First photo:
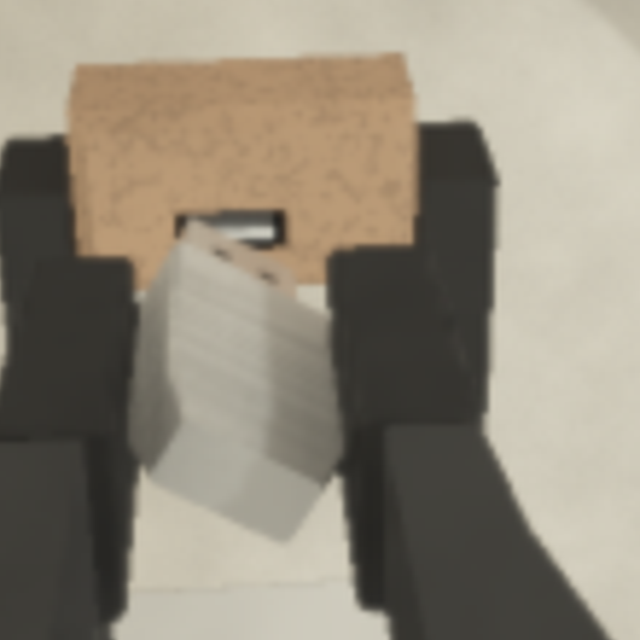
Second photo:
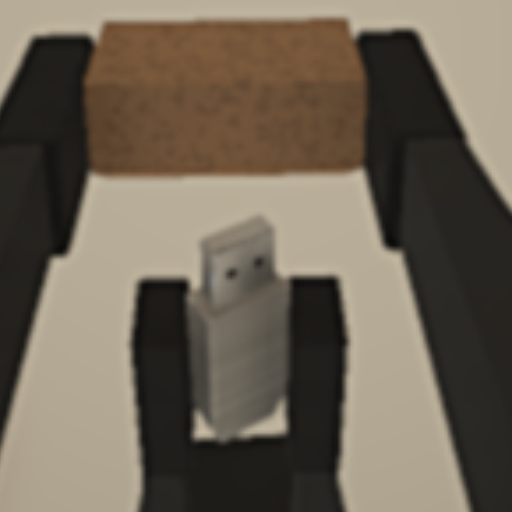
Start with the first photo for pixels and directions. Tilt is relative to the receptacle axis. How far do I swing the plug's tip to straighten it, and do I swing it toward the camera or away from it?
5.6°, toward the camera
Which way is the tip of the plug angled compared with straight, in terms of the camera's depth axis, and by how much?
Away from the camera, 5.6°
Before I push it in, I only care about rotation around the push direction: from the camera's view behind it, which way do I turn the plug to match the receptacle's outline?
Counterclockwise
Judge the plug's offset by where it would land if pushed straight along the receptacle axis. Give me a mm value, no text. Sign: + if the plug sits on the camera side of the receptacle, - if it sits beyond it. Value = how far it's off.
5.7
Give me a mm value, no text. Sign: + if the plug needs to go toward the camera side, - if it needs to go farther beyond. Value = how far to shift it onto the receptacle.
-5.7
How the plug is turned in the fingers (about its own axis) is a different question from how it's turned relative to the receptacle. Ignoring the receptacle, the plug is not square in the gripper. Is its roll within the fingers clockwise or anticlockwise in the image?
Clockwise
